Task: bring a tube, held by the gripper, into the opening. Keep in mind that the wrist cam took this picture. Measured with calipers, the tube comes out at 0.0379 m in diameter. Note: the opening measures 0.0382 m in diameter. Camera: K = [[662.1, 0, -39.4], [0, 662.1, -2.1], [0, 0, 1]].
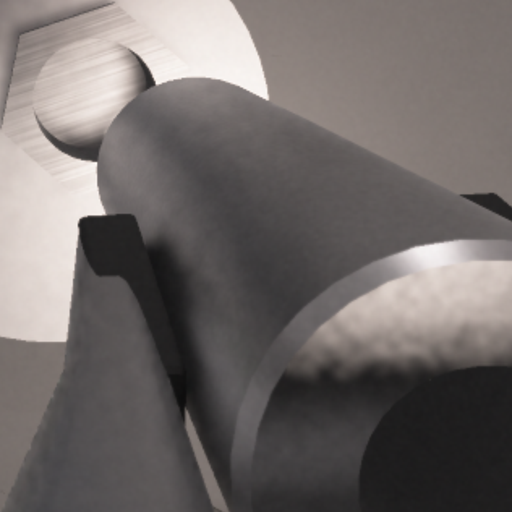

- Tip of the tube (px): (196, 174)
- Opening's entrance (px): (95, 100)
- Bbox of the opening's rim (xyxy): [33, 39, 158, 161]
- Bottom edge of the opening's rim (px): (94, 161)
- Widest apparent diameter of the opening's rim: 125 px
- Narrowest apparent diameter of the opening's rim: 122 px
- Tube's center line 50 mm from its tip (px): (320, 307)
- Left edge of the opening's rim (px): (33, 99)
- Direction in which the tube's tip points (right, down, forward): [0.06, -0.04, 1.00]
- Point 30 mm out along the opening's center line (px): (110, 123)
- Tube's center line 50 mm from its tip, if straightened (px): (320, 307)
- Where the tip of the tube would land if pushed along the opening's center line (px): (124, 97)
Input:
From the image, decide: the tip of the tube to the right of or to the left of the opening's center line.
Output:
Right
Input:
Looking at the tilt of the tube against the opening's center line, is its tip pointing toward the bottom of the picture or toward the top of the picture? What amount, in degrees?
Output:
0°
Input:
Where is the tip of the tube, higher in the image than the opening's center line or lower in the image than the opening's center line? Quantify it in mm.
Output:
Higher, 1 mm
